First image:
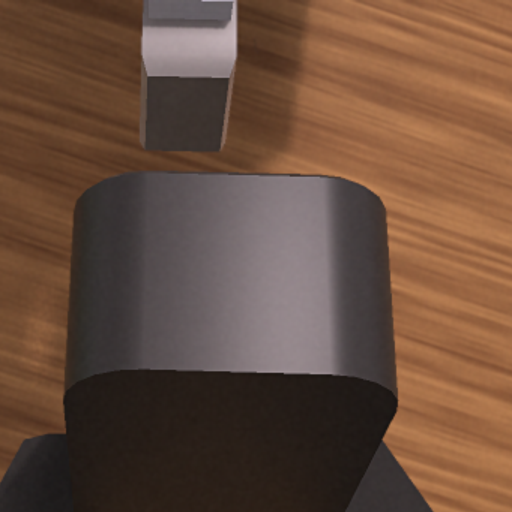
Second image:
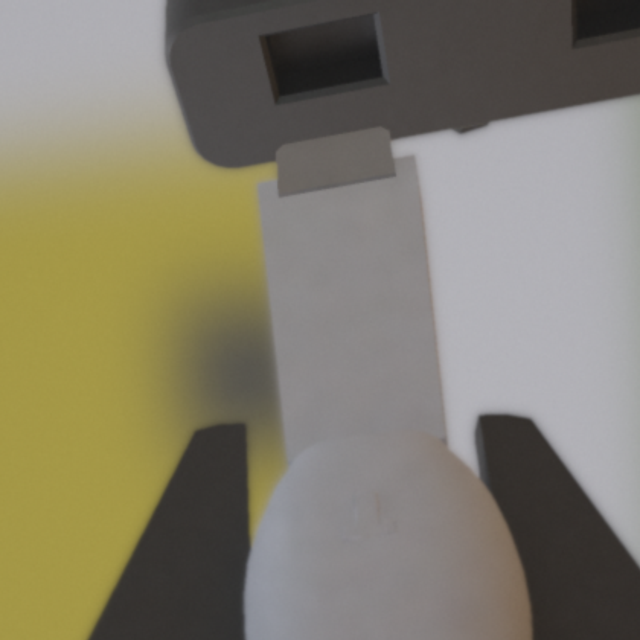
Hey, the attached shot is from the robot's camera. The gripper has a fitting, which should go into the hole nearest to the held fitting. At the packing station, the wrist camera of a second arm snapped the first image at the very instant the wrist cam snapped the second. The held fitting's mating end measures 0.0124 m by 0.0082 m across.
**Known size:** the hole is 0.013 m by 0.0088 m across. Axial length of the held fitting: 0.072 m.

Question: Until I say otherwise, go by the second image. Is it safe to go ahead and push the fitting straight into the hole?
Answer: Yes. It's lined up and straight, so slide it straight in.

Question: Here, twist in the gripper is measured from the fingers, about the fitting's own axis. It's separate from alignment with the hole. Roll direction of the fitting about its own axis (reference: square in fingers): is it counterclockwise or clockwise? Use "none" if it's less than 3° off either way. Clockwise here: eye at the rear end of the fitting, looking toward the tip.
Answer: counterclockwise
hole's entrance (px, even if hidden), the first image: (182, 298)
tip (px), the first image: (185, 115)
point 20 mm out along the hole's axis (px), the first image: (185, 105)
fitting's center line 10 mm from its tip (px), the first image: (186, 28)
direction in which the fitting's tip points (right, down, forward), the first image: [-0.04, 0.92, -0.39]
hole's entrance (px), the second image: (325, 60)
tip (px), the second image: (337, 161)
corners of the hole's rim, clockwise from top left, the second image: (265, 39), (374, 18), (383, 80), (279, 100)
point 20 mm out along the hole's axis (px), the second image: (337, 167)
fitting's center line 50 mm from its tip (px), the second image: (377, 535)
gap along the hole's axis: 19 mm
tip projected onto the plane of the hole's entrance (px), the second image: (326, 60)
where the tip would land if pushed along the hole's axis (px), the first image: (183, 298)
